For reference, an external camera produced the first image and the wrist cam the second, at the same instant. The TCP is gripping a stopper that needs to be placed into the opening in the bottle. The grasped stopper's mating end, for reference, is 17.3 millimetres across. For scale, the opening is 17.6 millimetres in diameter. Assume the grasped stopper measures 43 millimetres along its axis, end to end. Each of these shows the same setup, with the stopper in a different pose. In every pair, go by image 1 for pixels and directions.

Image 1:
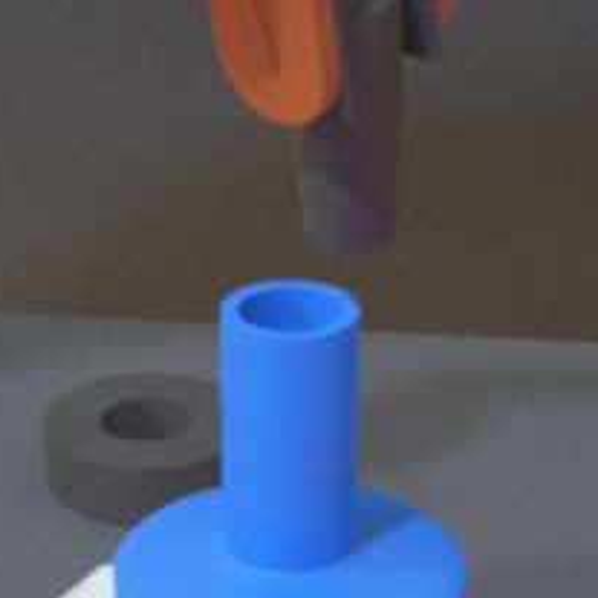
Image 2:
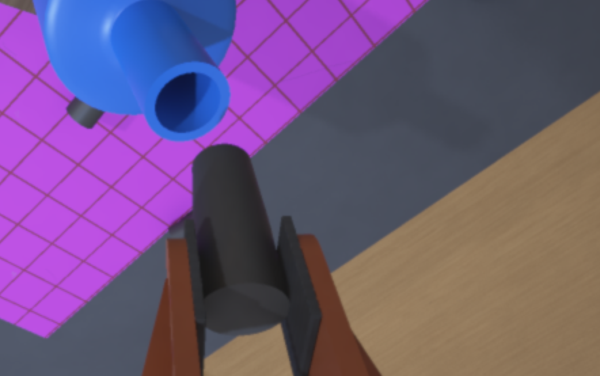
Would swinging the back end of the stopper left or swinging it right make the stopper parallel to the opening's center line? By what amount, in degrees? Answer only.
Right, 4°
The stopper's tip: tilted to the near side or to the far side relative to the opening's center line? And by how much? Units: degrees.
Far side, 14°
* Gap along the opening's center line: 1.6 cm

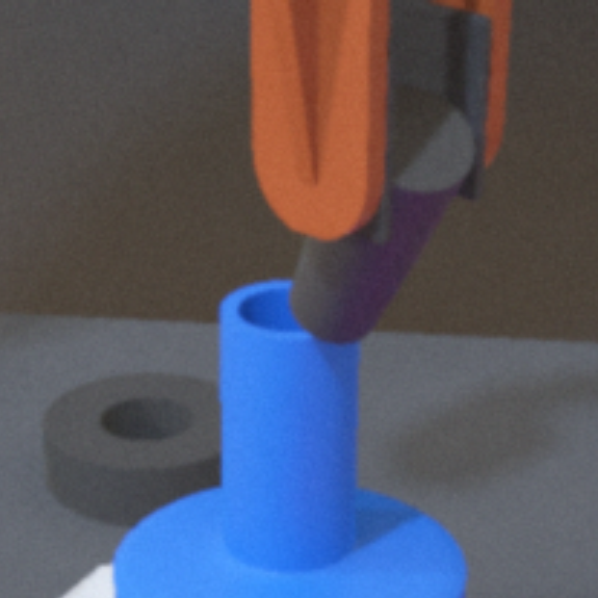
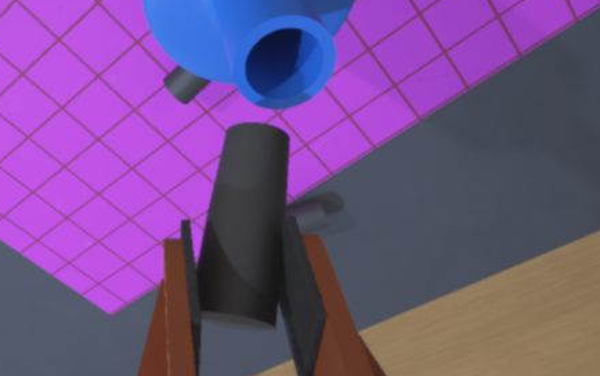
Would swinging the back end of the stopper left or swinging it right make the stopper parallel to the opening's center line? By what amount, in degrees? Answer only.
Left, 15°
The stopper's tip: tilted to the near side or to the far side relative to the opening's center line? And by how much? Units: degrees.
Far side, 31°
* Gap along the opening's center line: 0.7 cm

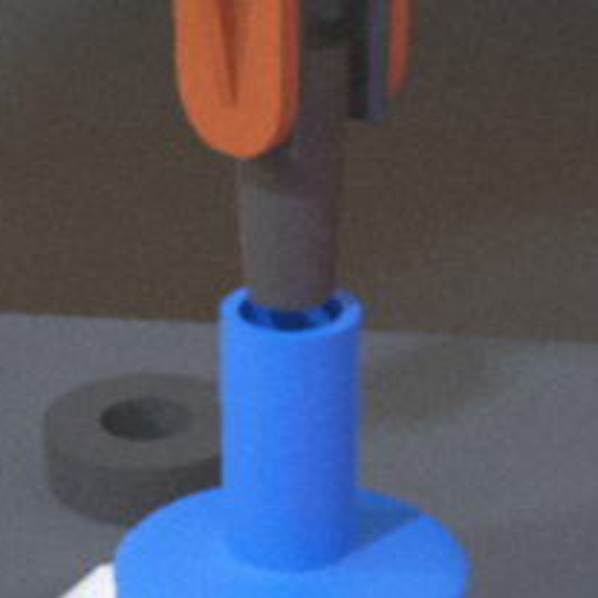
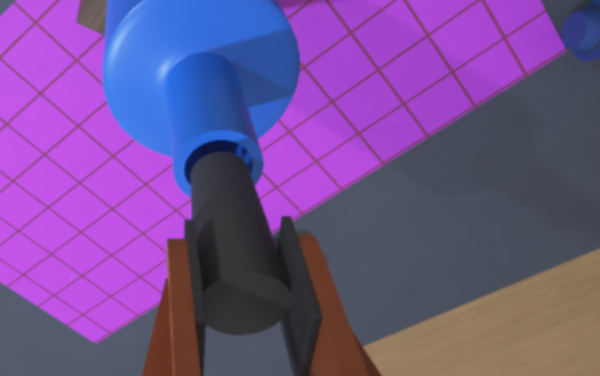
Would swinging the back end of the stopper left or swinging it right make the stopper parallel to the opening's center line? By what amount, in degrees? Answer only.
0°
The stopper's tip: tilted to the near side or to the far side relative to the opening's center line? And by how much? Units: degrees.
0°
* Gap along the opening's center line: 0.3 cm

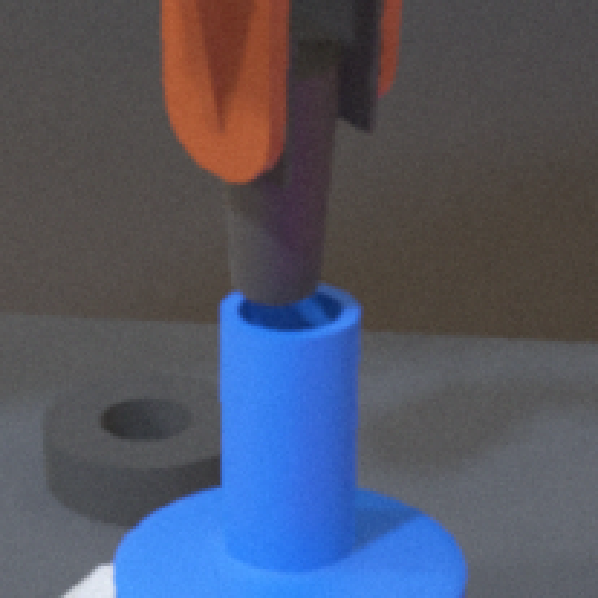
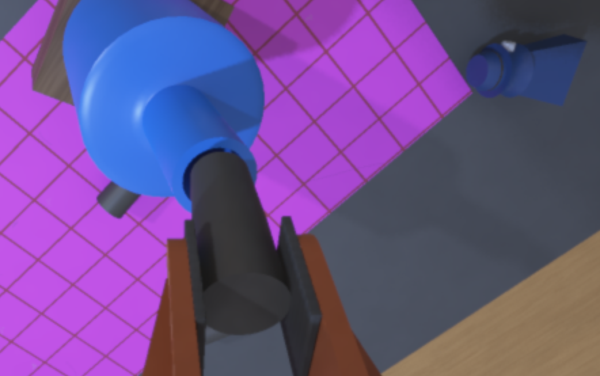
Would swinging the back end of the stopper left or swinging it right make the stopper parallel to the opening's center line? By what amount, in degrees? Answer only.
Left, 1°
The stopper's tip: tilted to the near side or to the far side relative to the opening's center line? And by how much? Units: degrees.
Far side, 14°
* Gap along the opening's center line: 0.5 cm

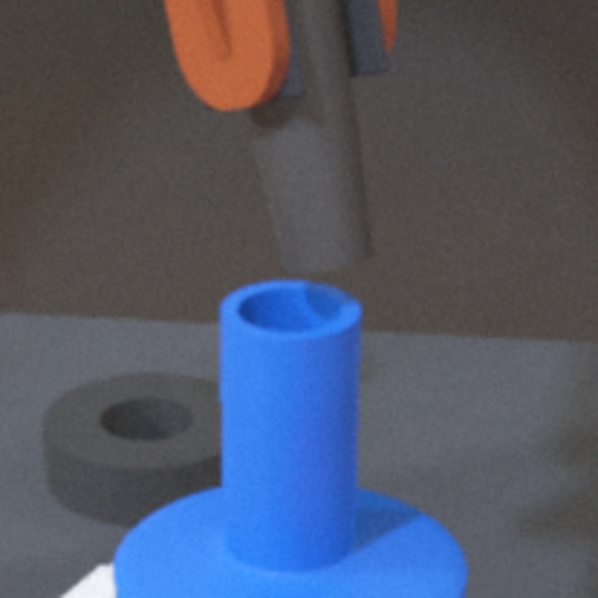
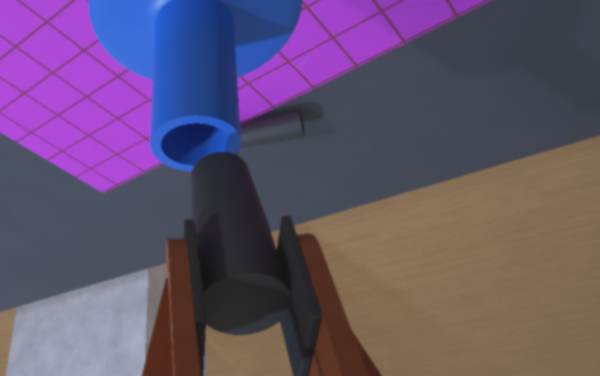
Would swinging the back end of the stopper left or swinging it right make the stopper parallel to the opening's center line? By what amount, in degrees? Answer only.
Right, 11°
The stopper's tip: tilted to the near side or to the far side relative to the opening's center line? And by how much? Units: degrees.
Near side, 15°
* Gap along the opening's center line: 0.7 cm
